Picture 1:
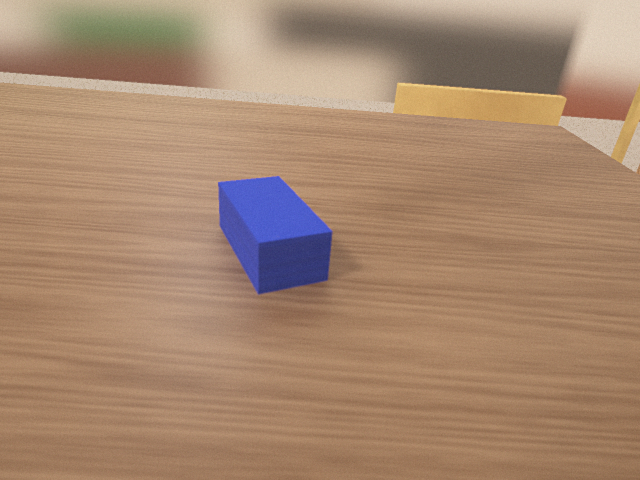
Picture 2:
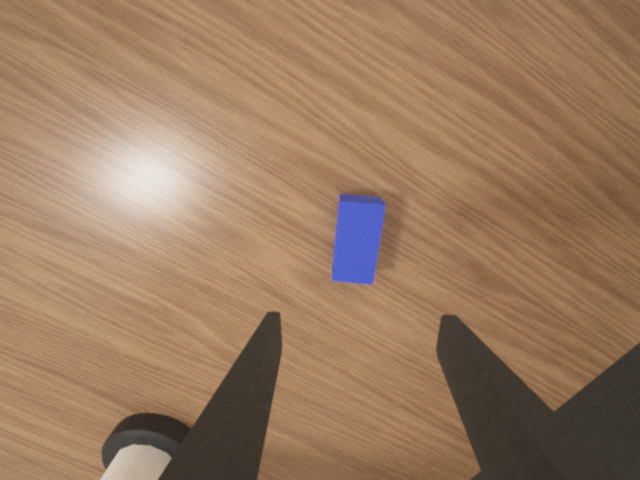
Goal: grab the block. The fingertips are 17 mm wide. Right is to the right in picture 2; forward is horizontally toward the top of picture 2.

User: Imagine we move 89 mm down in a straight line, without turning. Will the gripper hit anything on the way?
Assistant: No
